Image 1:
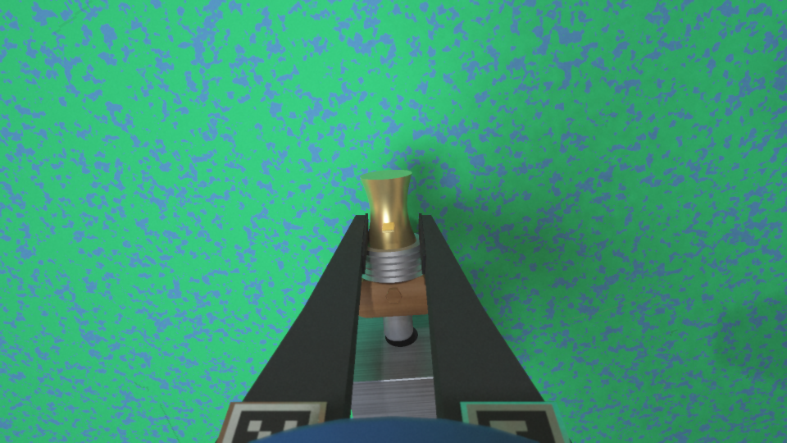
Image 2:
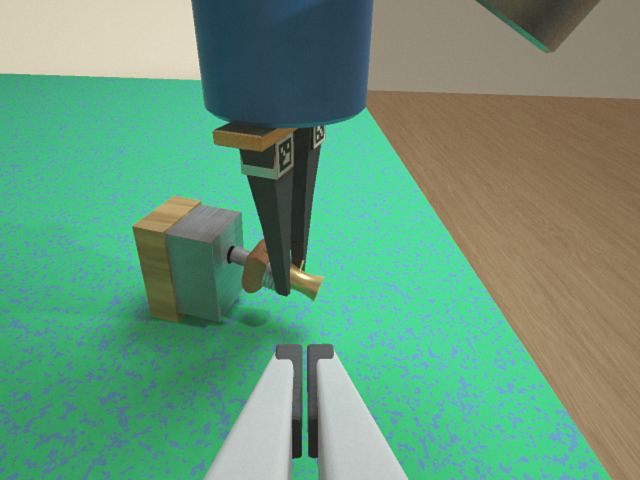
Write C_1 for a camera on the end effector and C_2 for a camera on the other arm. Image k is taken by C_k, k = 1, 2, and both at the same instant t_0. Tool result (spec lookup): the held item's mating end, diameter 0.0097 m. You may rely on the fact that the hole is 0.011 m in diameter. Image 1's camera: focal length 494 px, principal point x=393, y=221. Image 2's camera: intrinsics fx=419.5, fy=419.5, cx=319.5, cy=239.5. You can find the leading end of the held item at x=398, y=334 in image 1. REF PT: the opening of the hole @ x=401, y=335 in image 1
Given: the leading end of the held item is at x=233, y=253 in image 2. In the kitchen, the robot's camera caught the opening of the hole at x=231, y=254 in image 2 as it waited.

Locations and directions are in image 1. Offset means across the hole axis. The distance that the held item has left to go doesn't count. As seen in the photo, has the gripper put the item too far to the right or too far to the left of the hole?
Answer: It has put it too far to the left.
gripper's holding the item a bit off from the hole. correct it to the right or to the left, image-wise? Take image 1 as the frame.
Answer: to the right
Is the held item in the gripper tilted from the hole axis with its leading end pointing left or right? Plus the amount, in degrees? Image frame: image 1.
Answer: left, 2 degrees
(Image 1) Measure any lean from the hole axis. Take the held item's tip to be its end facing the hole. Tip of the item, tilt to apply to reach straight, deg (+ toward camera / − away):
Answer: -13°
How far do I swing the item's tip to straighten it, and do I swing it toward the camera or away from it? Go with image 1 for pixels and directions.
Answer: 13°, away from the camera
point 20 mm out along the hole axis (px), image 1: x=396, y=286
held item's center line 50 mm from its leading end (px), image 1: x=386, y=186
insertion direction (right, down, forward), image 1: [0.09, 0.88, 0.47]
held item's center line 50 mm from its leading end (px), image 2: x=313, y=286
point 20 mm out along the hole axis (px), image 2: x=263, y=261
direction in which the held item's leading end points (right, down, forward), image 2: [-0.92, -0.37, 0.10]
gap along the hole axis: 1.0 mm
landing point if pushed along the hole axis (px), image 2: x=231, y=252
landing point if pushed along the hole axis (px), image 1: x=399, y=337
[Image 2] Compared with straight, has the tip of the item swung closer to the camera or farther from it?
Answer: closer
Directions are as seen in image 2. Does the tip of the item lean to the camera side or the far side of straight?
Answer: It leans to the camera side, by 7°.
